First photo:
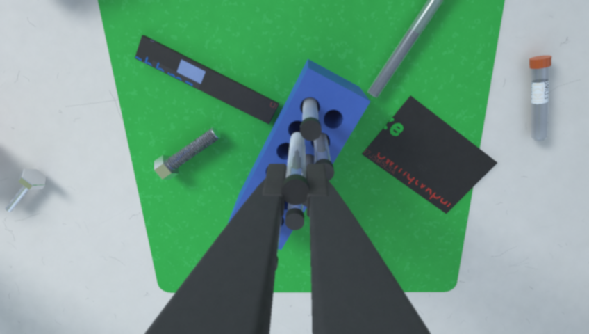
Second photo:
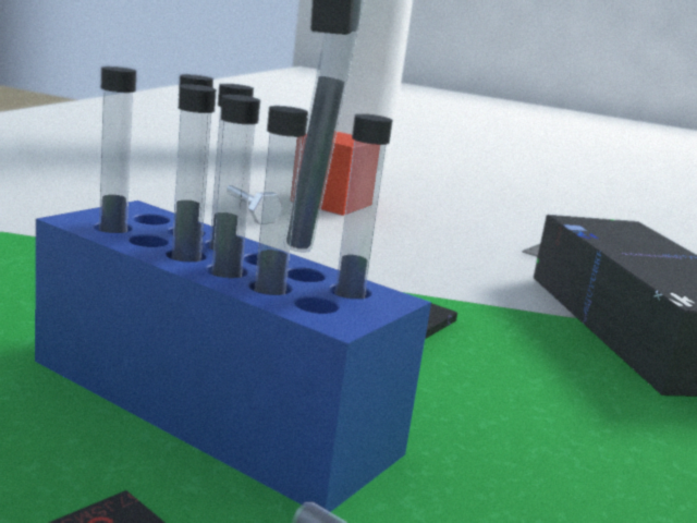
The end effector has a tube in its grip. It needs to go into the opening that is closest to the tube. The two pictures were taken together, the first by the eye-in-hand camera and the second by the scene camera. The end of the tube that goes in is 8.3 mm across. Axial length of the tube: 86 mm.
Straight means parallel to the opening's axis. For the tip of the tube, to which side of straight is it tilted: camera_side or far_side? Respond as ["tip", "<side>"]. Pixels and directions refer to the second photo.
["tip", "far_side"]
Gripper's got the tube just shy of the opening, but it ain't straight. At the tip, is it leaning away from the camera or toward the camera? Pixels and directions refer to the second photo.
Away
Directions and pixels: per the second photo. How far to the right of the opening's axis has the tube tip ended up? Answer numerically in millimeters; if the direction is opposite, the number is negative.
-3.0
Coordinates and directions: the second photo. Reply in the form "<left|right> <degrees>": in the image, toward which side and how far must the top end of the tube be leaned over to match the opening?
left 4.8
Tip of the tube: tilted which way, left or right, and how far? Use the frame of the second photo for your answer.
4.8° to the left
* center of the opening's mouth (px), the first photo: x=297, y=130
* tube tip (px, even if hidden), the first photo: x=297, y=138
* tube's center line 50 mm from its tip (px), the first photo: x=296, y=163
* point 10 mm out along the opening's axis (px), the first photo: x=297, y=135
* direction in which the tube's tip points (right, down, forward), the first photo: [0.02, -0.30, 0.95]
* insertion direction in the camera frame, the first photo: [0.03, -0.38, 0.93]
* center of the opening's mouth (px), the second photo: x=305, y=274
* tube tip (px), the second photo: x=297, y=247
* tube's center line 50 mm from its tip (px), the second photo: x=333, y=69
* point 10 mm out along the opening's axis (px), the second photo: x=309, y=241
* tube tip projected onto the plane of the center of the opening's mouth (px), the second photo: x=294, y=273
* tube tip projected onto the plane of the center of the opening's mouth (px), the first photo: x=297, y=134
